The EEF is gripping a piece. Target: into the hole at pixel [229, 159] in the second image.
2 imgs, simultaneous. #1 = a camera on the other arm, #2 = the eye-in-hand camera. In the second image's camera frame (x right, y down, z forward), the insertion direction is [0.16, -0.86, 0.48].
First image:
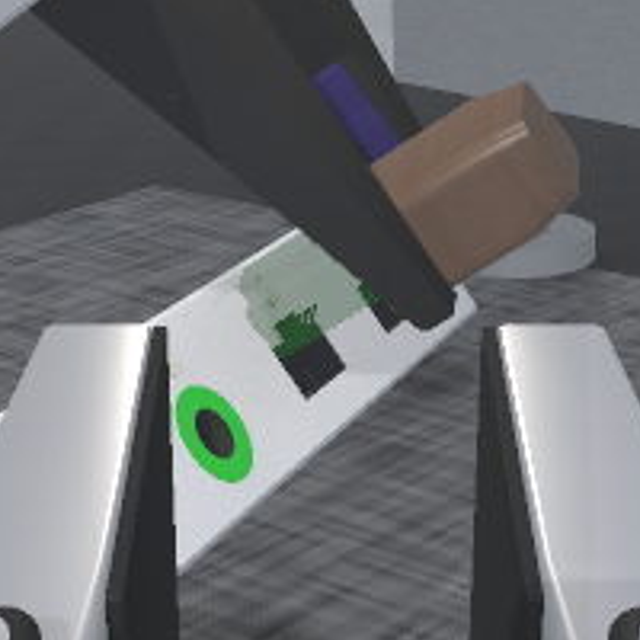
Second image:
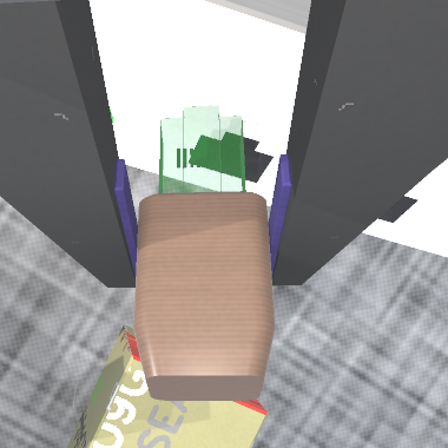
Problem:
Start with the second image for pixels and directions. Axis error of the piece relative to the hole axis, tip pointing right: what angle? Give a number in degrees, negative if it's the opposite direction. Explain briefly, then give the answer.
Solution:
Tip at (201, 131)
30 mm back along its center line: (203, 319)
If it were straight, that would be at (172, 311)
The difference has a component of 32.2 px right
At about 8.05 px/mm, that's 32.2 / 8.05 = 4.0 mm
Its tail end leans asin(4.0 / 30) = 8° that way, so its tip points left
Answer: -8
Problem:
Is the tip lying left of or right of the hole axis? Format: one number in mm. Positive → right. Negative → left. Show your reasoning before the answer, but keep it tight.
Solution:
Tip at (201, 131), hole at (229, 159)
Gap along the axis ≈ 2.8 mm
Pushed straight in, it lands at (203, 117)
Its miss has a component of 32.1 px left
Scale that way ≈ 6.45 px/mm
Offset = 32.1 / 6.45 = 5.0 mm
Answer: -5.0
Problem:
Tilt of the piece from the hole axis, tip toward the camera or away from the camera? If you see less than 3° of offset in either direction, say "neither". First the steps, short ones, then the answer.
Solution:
If it were straight, the piece would be seen about 46° from end-on
It's seen about 50° from end-on
Its tail end leans 50 - 46 = 4° away from the camera, so its tip points toward the camera
Answer: toward
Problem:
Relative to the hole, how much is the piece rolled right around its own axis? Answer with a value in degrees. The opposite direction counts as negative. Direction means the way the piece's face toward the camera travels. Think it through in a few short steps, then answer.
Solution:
Across its tip, its midline runs from (162, 132) to (241, 129)
Matched to the hole, that would run from (163, 124) to (238, 138)
So it's rolled about 18° left
Answer: -18
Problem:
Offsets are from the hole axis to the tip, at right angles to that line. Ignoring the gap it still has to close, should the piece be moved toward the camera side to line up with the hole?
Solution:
No
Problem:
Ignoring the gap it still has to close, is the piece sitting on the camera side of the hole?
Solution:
Yes
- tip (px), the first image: (269, 314)
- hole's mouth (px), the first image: (310, 359)
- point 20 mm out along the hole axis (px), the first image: (437, 277)
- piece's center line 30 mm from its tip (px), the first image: (483, 179)
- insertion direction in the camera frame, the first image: [-0.73, 0.47, 0.50]
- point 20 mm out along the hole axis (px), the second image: (216, 264)
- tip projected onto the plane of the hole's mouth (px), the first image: (251, 326)
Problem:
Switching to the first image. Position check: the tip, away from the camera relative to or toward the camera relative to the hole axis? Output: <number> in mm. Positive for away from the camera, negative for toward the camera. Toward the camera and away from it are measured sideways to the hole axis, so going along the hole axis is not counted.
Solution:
-7.1
